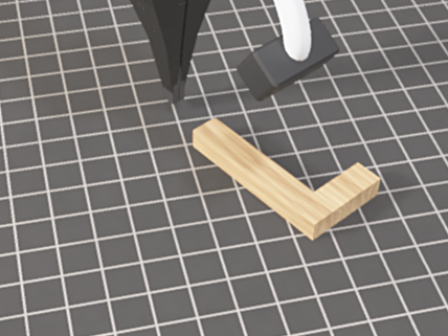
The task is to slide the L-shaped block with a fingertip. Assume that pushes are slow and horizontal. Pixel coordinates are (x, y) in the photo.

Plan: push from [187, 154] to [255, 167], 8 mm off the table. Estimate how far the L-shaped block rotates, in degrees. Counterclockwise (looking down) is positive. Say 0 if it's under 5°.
-15
